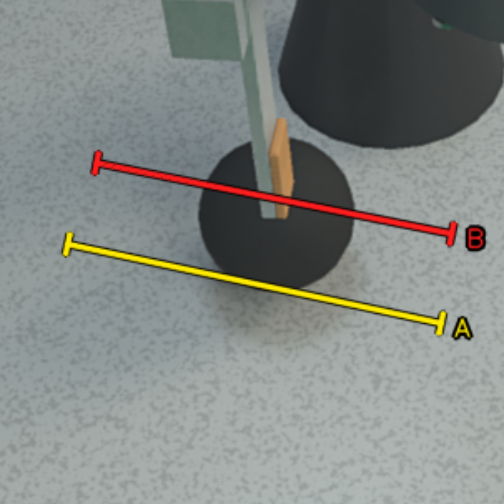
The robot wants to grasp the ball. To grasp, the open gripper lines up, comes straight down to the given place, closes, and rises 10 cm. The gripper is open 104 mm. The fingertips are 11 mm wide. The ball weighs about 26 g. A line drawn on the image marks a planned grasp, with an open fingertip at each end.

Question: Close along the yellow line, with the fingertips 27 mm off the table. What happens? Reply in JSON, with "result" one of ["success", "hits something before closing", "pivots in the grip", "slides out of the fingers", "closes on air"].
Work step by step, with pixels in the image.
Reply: Open fingertips: (67, 244) and (441, 323)
Way in: clear.
Between the pads: nothing. They close 3 mm to the side of it.
Answer: {"result": "closes on air"}
